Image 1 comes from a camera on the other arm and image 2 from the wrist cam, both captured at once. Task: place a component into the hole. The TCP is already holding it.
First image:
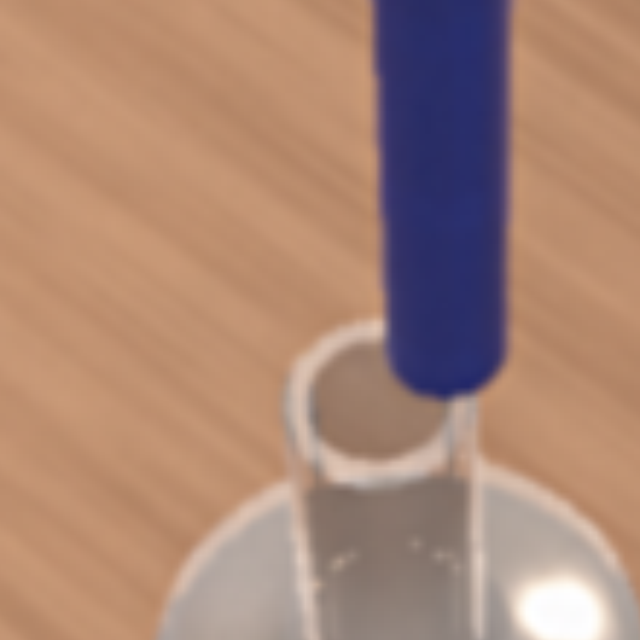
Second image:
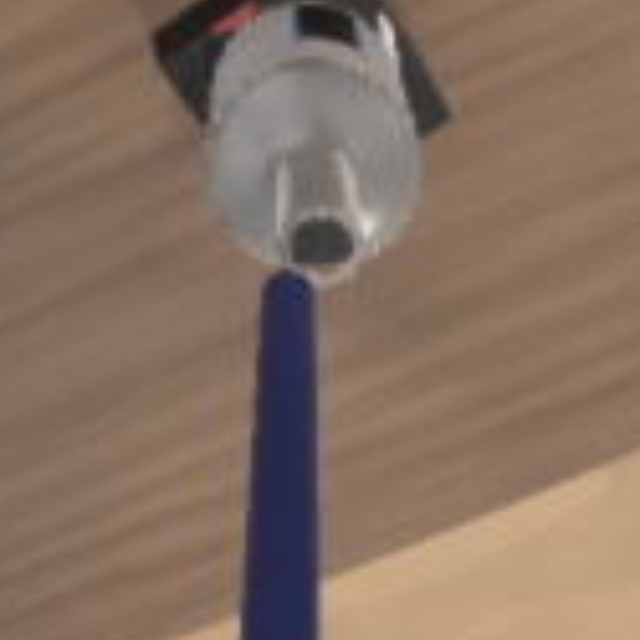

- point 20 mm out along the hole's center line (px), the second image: [325, 296]
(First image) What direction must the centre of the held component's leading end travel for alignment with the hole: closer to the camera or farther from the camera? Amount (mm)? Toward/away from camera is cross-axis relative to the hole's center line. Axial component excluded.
farther, 4.0 mm
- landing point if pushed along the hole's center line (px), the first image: [450, 442]
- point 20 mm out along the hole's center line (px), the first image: [366, 230]
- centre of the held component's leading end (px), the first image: [446, 347]
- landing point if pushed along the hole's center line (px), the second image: [287, 265]
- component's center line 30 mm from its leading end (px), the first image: [443, 72]
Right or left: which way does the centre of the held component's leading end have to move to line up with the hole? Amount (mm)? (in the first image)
left, 5.0 mm
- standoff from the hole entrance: 11.6 mm
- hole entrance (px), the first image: [378, 399]
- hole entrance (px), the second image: [320, 246]
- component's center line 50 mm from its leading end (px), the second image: [284, 458]
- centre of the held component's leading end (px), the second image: [288, 294]
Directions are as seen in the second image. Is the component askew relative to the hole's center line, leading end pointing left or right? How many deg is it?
right, 1°
